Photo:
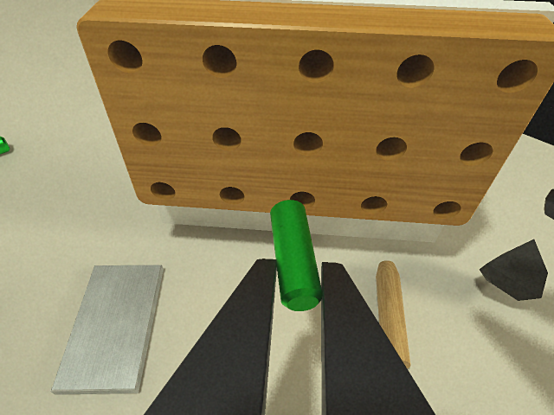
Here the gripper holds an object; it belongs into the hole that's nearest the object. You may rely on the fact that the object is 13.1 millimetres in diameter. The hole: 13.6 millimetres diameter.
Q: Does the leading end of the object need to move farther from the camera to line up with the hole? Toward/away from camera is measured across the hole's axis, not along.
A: yes
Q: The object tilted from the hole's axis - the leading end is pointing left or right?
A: left
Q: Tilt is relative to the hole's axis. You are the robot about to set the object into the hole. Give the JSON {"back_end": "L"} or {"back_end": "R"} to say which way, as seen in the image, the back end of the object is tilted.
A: {"back_end": "R"}
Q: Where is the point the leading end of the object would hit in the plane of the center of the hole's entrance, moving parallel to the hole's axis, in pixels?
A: (292, 134)
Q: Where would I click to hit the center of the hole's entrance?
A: (308, 144)
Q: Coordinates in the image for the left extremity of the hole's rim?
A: (293, 143)
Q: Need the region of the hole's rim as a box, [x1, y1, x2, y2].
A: [293, 132, 322, 155]
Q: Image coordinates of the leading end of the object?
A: (287, 208)
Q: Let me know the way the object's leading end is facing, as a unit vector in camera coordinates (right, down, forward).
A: [-0.09, -0.74, 0.66]
